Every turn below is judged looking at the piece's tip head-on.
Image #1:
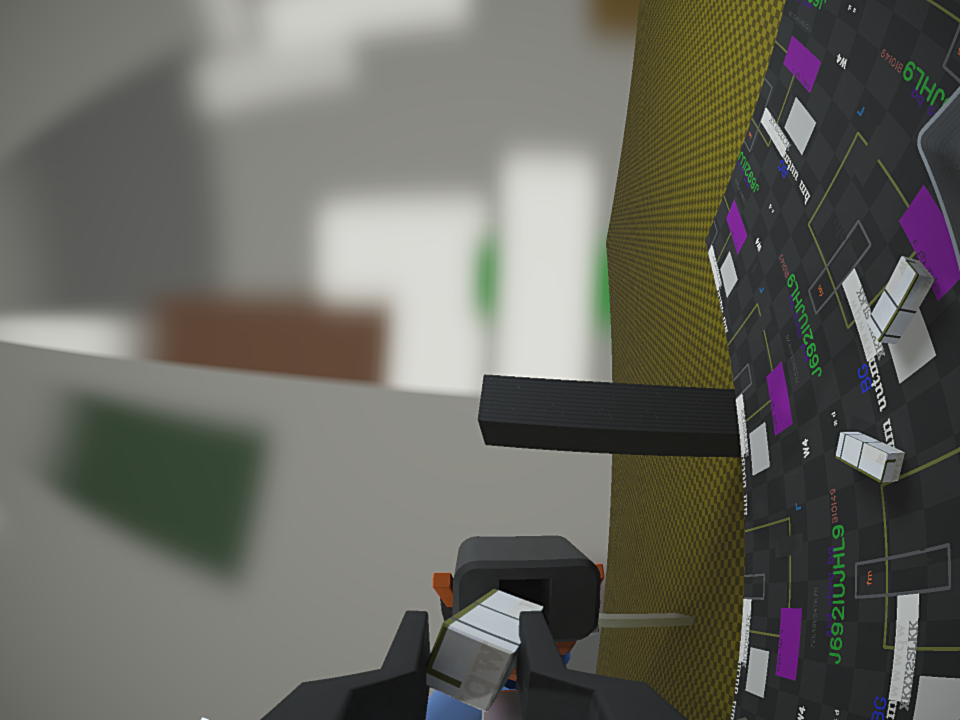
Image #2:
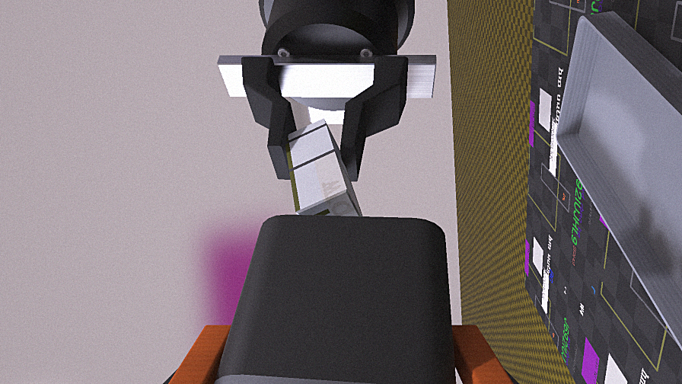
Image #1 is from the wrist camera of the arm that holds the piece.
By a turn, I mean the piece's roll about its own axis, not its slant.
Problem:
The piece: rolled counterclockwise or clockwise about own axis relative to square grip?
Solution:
counterclockwise
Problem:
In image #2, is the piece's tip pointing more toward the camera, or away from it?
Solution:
toward
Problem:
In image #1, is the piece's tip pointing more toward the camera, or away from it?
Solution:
away
